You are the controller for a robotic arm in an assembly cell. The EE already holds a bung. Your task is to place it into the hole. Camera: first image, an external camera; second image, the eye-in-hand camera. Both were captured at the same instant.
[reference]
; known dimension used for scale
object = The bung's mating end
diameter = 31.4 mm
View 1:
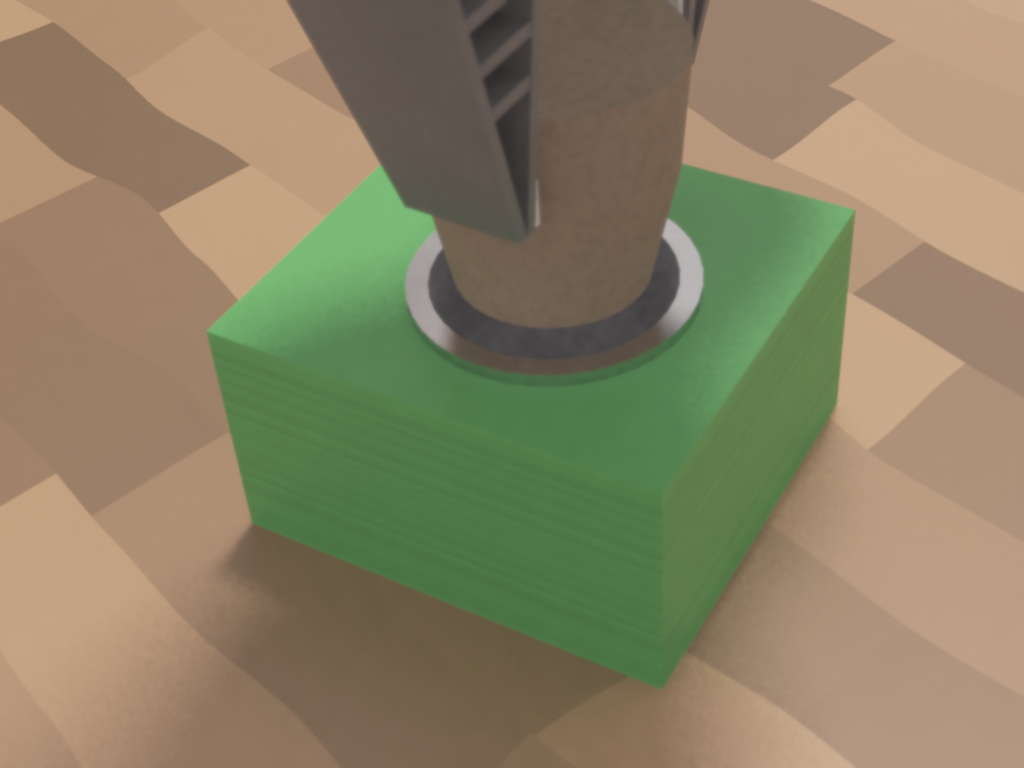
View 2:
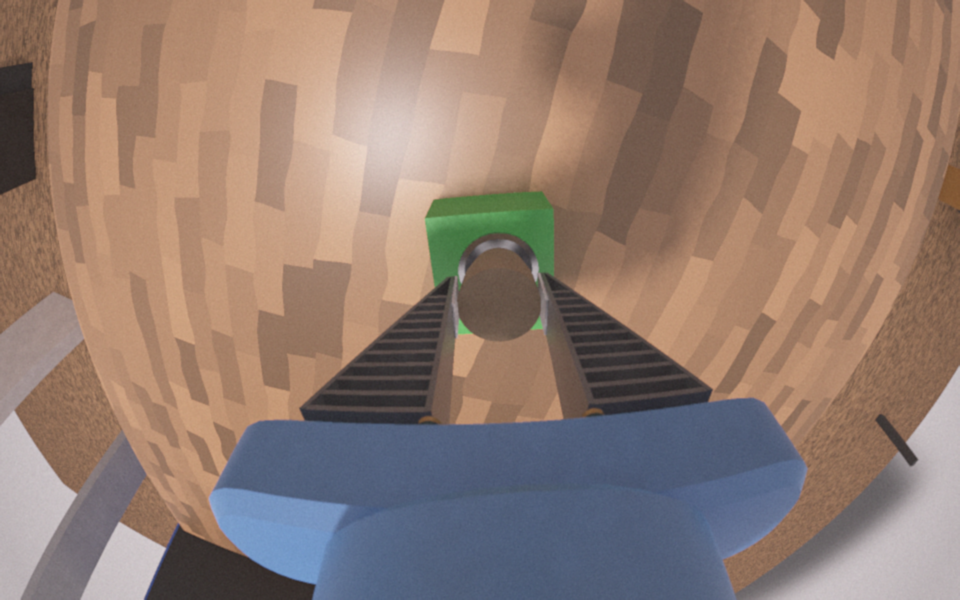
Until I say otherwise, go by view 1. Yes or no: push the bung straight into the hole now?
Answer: Yes. It's lined up and straight, so guide it straight in.
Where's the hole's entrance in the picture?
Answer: [553, 276]
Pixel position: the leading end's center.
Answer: [552, 266]
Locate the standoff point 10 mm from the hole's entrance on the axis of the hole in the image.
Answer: [550, 211]
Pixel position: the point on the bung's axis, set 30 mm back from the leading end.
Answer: [545, 51]
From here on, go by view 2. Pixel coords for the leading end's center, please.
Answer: [498, 272]
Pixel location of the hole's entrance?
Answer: [498, 271]
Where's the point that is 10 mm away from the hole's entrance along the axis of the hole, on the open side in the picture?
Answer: [499, 280]
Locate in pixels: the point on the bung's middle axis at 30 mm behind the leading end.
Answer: [499, 305]
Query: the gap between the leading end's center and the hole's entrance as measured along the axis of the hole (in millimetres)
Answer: 1.5 mm
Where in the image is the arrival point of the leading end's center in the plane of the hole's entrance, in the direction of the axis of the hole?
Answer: [498, 271]
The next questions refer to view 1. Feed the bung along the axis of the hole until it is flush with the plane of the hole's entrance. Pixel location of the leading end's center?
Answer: [553, 275]
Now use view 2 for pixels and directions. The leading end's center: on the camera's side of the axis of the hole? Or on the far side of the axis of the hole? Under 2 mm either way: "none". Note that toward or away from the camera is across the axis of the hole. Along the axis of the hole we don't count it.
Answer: none
